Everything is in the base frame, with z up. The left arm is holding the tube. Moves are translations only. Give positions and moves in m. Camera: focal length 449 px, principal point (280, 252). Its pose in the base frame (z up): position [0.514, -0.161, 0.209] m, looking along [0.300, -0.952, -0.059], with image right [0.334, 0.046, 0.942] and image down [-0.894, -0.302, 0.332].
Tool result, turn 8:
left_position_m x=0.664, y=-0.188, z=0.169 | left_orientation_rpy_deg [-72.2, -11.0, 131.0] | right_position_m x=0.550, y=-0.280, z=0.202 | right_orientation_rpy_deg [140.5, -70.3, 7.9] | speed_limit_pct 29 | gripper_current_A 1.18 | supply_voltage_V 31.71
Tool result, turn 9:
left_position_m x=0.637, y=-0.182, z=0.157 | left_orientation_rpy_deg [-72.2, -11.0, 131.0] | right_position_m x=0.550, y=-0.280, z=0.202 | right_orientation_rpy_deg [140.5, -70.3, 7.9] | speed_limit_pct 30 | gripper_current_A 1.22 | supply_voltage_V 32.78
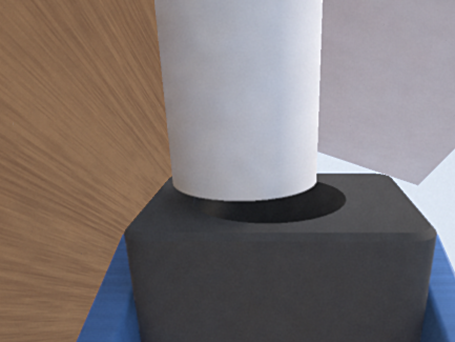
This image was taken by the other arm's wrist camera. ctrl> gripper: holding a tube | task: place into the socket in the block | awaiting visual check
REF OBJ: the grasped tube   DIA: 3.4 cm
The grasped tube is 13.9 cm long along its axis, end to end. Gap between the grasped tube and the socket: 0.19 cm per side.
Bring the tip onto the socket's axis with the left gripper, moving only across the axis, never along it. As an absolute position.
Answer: x=0.640, y=-0.183, z=0.162
